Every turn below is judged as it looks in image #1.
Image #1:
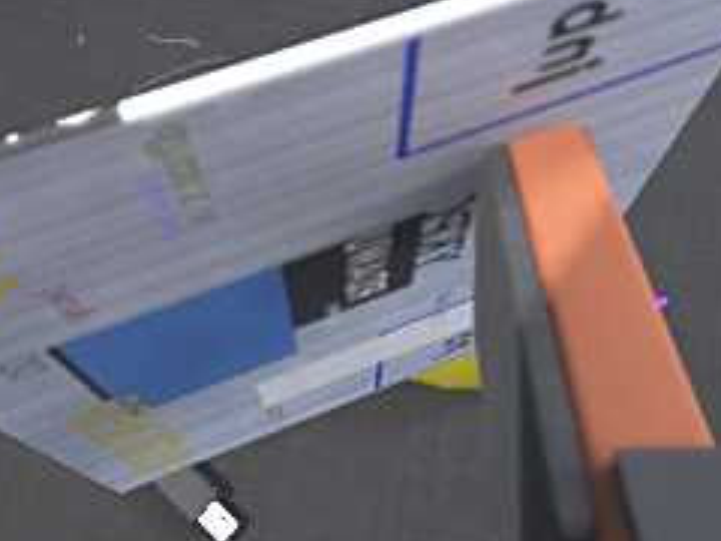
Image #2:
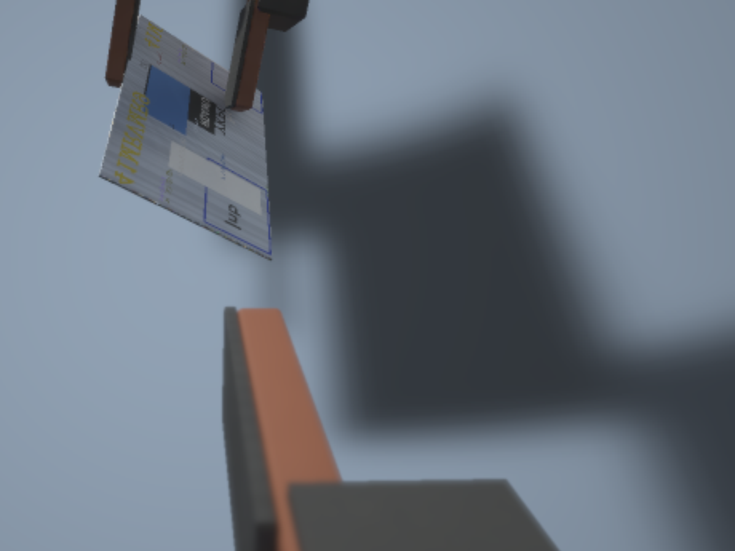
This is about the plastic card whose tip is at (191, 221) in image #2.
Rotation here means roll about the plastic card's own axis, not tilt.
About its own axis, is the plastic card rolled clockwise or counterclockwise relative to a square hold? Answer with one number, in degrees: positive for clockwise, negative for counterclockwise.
-21
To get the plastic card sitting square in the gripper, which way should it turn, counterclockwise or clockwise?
Clockwise
